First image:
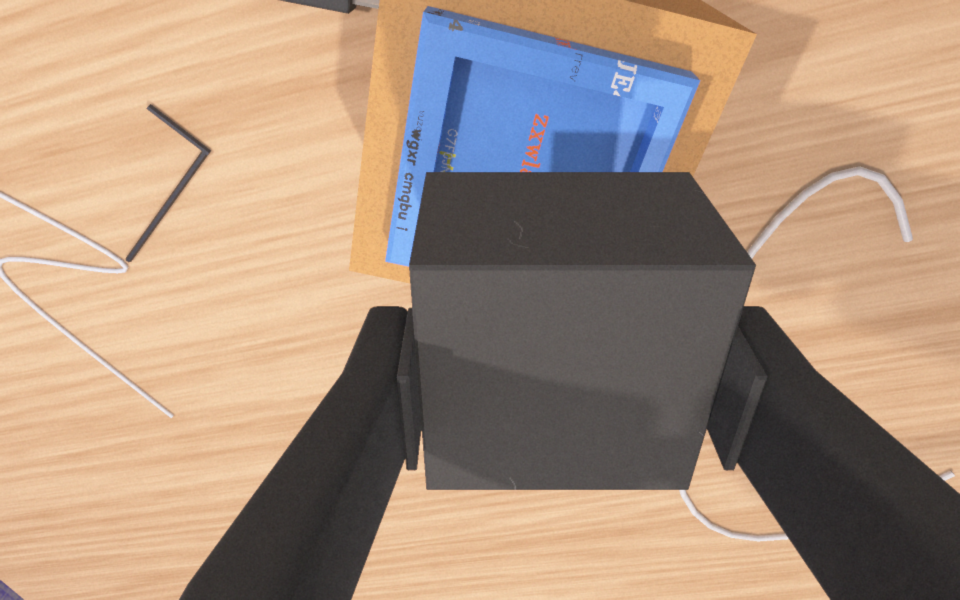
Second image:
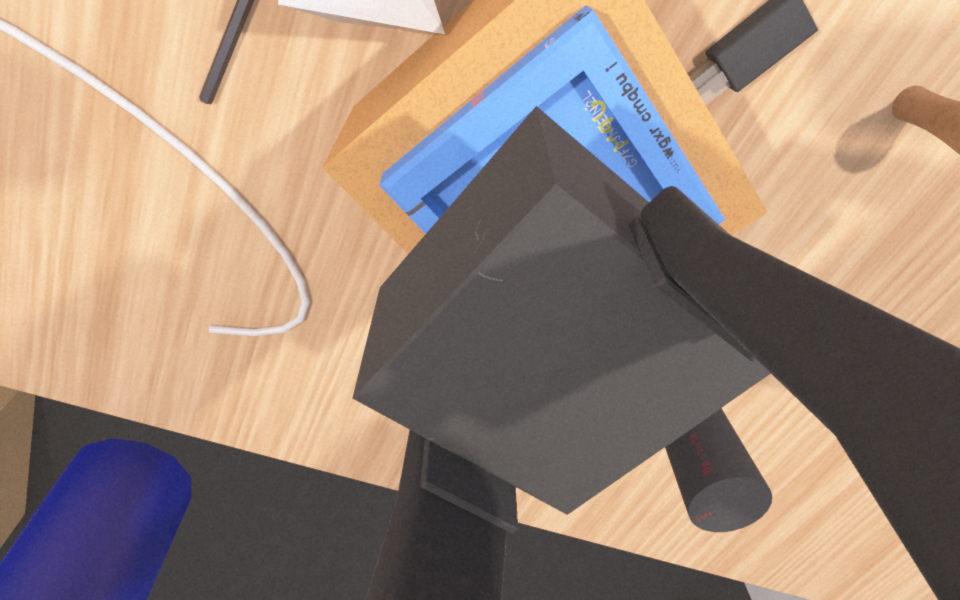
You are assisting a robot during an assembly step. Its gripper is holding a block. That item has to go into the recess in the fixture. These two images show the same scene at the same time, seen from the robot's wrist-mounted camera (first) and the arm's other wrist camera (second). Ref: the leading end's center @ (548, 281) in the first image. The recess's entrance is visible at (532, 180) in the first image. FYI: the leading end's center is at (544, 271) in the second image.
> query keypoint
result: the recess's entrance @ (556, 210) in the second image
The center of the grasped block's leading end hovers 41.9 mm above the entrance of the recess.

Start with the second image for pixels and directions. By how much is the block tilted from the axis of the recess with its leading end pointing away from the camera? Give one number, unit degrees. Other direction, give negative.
-1
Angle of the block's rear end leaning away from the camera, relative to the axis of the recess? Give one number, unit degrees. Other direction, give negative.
+1
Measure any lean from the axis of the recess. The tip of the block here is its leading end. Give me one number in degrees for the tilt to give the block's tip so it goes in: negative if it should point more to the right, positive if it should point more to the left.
+3°
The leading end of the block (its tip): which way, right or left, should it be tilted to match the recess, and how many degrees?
Left, 3°
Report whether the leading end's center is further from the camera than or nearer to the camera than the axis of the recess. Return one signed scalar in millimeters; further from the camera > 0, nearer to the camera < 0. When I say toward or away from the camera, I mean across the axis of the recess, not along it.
-5
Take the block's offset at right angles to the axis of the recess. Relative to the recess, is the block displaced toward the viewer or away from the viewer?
Toward the viewer
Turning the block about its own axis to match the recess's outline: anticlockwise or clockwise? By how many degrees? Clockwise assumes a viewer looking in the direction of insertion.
Clockwise, 12°
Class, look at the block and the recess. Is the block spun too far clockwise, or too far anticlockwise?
anticlockwise
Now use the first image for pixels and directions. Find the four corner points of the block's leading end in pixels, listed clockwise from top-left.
(429, 173), (685, 173), (645, 367), (439, 367)
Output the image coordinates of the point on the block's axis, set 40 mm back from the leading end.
(568, 392)
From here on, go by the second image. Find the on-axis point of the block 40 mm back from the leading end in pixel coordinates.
(562, 381)
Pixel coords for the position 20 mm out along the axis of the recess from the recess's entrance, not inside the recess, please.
(566, 240)
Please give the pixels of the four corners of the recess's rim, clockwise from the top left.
(420, 198), (583, 70), (686, 222), (534, 321)
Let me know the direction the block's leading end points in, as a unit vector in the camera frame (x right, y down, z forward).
[0.00, -0.57, 0.82]
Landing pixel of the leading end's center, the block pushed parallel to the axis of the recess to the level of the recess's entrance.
(526, 203)
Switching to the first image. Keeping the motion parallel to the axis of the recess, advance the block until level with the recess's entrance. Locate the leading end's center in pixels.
(543, 207)
